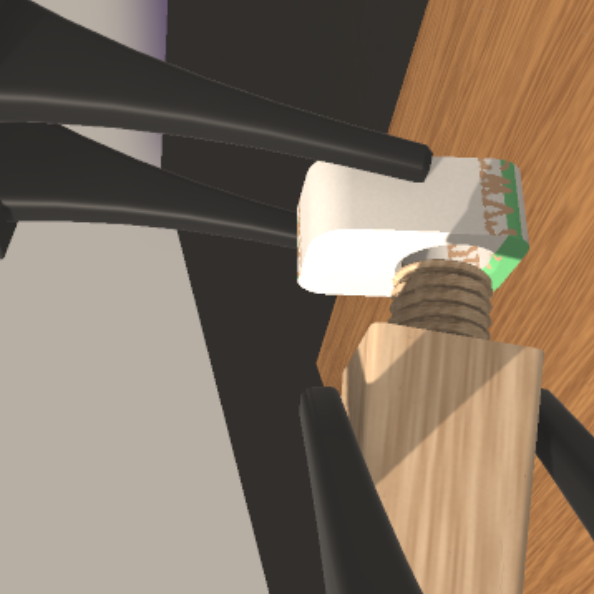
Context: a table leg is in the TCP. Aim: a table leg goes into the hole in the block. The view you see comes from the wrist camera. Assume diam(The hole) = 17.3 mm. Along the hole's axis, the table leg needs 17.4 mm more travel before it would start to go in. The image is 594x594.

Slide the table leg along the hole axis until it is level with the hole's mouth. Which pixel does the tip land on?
(434, 187)

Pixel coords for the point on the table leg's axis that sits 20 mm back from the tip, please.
(433, 394)

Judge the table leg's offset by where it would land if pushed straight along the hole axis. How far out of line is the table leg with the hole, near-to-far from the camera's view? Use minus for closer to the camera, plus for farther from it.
-32 mm

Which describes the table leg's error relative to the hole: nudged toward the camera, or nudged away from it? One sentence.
It's nudged toward the camera.

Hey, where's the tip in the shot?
(442, 279)

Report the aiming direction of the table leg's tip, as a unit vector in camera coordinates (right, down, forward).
[0.18, -0.92, 0.36]

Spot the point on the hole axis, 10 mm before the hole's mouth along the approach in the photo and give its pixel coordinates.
(449, 313)

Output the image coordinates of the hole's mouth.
(446, 267)

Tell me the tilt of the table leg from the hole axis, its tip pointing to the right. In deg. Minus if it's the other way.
8

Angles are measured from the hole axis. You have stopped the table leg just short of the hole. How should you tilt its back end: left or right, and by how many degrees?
Right, 8°
